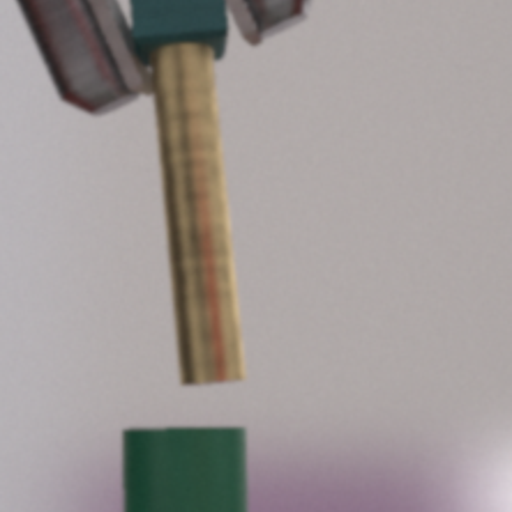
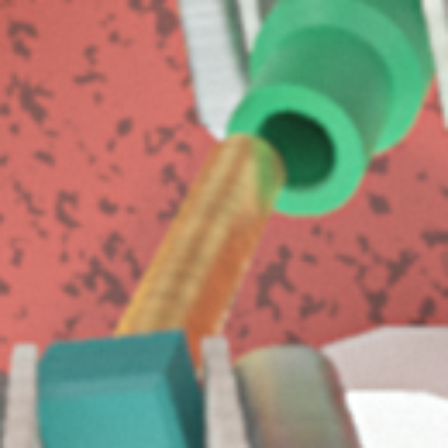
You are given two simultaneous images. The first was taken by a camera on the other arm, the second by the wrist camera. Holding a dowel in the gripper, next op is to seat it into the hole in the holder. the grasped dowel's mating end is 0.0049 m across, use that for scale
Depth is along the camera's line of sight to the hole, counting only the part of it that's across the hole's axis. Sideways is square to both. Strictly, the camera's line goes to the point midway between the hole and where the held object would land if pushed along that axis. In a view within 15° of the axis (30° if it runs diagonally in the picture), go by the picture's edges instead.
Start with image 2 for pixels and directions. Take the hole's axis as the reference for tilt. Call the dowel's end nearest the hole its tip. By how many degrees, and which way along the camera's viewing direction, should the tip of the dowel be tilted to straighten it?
4° toward the camera

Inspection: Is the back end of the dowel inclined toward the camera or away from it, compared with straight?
The back end is inclined 4° toward the camera.

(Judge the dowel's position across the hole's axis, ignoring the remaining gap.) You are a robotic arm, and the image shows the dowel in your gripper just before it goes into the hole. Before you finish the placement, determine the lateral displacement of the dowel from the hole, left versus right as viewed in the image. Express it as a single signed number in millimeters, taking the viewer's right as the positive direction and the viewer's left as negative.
-2 mm

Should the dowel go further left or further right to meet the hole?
right

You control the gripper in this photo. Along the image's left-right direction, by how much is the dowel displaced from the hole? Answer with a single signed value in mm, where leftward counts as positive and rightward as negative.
+2 mm

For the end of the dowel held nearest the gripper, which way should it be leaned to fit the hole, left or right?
left

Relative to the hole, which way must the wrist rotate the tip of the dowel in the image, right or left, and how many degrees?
Right, 3 degrees

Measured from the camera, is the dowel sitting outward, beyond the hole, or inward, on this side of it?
Outward

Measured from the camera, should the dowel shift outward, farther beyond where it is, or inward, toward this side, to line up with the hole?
Inward

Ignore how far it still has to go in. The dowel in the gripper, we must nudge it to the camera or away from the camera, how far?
To the camera, 1 mm.
